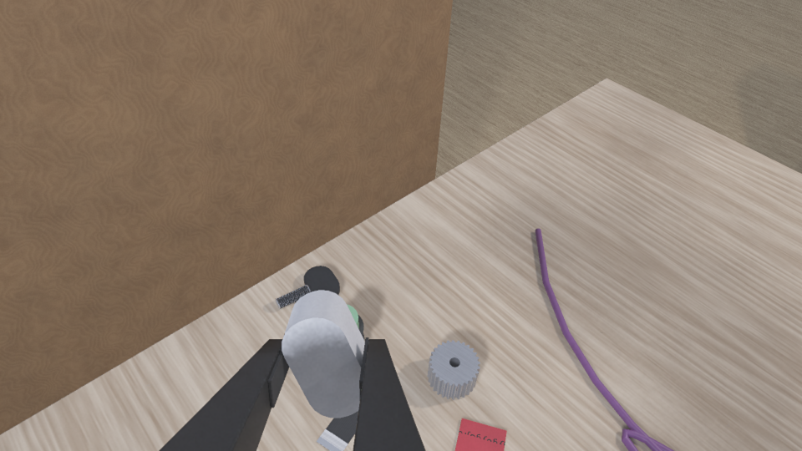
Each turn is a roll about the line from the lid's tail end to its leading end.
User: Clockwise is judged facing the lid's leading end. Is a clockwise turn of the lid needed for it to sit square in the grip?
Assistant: No
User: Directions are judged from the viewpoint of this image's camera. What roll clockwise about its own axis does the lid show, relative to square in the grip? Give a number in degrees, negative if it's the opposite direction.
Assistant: -22
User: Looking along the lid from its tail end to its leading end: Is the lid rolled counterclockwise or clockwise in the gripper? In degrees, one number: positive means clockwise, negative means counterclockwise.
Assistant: -22
